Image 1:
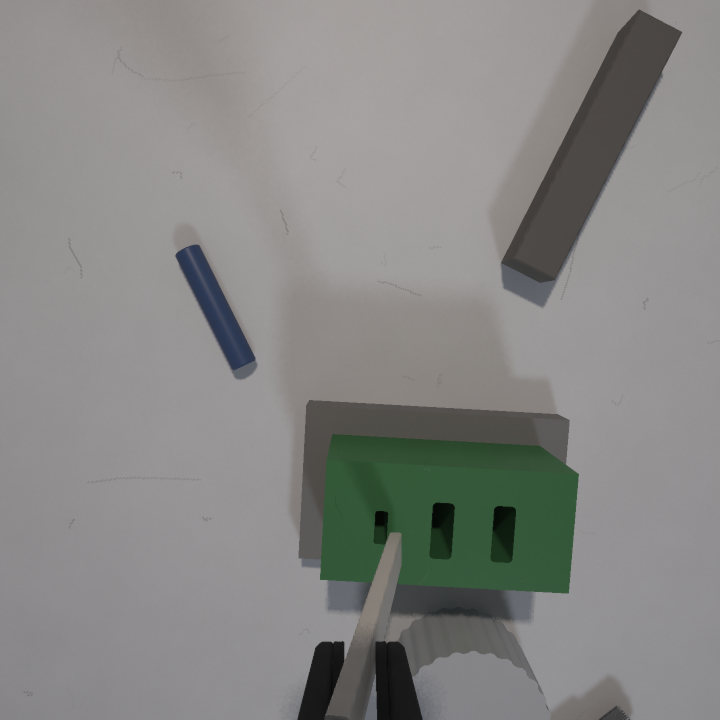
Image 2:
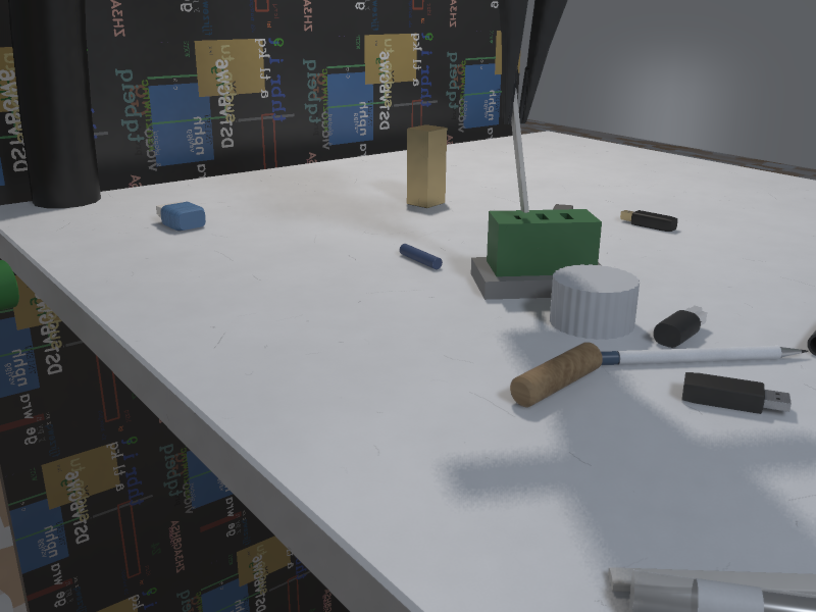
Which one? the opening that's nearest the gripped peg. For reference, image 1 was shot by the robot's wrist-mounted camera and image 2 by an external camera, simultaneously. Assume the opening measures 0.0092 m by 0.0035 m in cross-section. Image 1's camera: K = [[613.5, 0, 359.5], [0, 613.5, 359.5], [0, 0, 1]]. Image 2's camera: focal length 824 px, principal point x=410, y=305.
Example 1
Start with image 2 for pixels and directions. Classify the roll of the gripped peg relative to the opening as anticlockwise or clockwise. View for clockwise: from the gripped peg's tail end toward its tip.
Anticlockwise
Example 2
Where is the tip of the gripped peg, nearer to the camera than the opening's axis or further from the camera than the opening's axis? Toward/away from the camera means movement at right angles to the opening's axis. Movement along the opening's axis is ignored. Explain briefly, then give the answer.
Image 2: tip at x=525, y=211, opening at x=517, y=217
Image 1: tip at x=395, y=549, opening at x=380, y=527
Let g be the gap along the axis, d the offset away from image 2's camera, and s the offset to the right in image 2
s ≈ 4.7 mm
In image 2 it looks 4.0 mm out along the axis: 0.97 g + 0.26 d = 4.0
In image 1 it looks 5.8 mm out along the axis: 0.33 g - 0.87 d + 0.37 s = 5.8
Solving: g = 4.9 mm, d = -2.8 mm
Final answer: Nearer
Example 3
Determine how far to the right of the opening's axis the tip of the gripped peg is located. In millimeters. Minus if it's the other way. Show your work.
Tip at x=525, y=211, opening at x=517, y=217
Gap along the axis ≈ 4.9 mm
Pushed straight in, it lands at x=524, y=218
Its miss has a component of 7.2 px to the right
Scale that way ≈ 1.53 px/mm
Offset = 7.2 / 1.53 = 4.7 mm
Final answer: 4.7
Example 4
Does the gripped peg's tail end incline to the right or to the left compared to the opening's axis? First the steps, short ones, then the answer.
Tip at x=525, y=211
50 mm back along its center line: x=516, y=134
If it were straight, that would be at x=529, y=134
The difference has a component of 12.8 px to the left
At about 1.59 px/mm, that's 12.8 / 1.59 = 8.1 mm
Its tail end leans asin(8.1 / 50) = 9° that way, so its tip points to the right
Final answer: Left
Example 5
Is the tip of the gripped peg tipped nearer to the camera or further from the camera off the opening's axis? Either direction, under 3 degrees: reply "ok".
ok
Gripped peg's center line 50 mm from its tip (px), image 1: x=371, y=632
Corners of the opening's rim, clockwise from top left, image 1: x=375, y=510, x=388, y=511, x=386, y=544, x=373, y=543
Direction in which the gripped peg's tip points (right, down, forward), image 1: [0.15, 0.00, 0.99]
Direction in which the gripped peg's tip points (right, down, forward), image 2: [0.15, 0.94, 0.31]
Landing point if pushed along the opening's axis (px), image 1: x=394, y=542
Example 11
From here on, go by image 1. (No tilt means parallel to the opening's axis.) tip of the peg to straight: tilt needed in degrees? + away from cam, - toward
-5°
